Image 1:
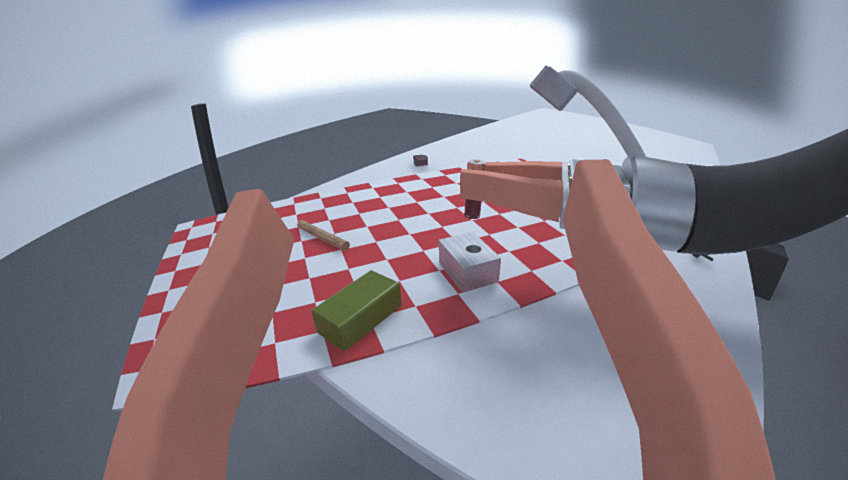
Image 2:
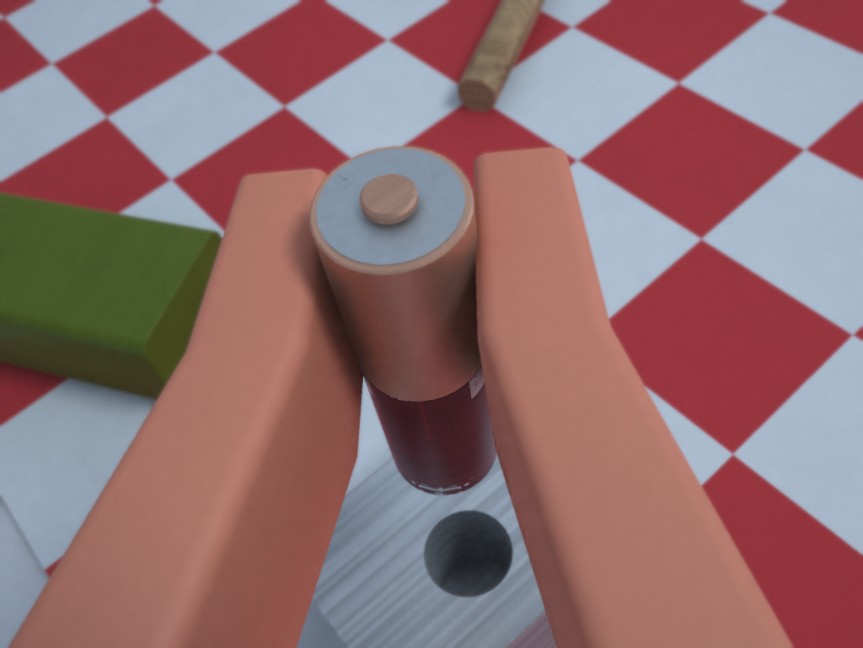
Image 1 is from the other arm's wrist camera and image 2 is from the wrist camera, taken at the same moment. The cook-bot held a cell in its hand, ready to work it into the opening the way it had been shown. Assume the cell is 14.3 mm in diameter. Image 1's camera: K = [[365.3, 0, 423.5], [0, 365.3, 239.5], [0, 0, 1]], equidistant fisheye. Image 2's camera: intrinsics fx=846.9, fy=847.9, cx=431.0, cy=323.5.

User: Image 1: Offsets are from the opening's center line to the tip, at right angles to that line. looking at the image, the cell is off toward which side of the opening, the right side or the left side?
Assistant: the left side
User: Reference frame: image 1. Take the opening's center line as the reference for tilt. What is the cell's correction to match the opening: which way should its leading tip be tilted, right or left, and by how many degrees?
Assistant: Right, 3 degrees
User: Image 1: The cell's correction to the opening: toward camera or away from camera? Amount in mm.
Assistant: Toward camera, 0.7 mm.
